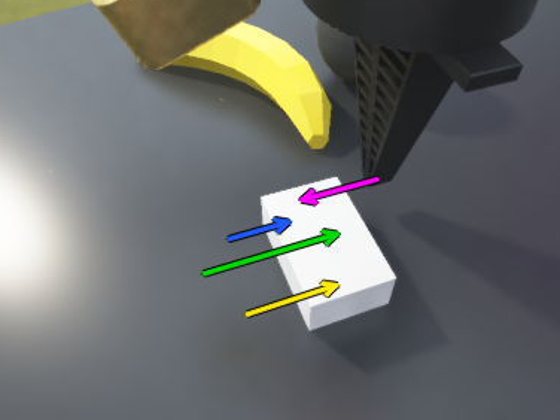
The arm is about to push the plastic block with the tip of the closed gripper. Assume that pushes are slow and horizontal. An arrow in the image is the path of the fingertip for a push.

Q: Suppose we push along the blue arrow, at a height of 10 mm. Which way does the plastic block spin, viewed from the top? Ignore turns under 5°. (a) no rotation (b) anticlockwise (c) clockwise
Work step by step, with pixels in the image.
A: The push goes from (229, 238) to (288, 222).
In the image, it goes mostly right.
The center of mass is at (323, 249).
The push's line passes above the center of mass.
Pushing right, above the center of mass, turns it clockwise.
Answer: c
